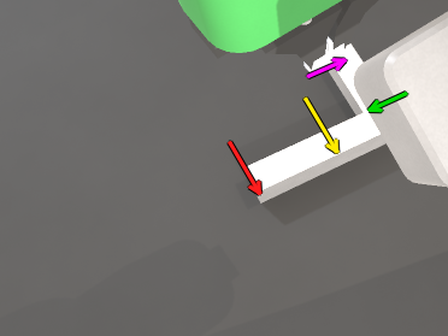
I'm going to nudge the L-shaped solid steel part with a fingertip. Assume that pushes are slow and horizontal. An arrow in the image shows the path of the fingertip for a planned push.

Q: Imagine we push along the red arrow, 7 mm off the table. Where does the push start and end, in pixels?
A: From (230, 142) to (259, 192)

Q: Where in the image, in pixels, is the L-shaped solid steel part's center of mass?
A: (336, 127)

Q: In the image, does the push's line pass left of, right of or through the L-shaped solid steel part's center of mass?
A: Left of it

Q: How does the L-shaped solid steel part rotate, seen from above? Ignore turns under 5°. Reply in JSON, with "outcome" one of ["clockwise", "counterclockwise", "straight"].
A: {"outcome": "counterclockwise"}
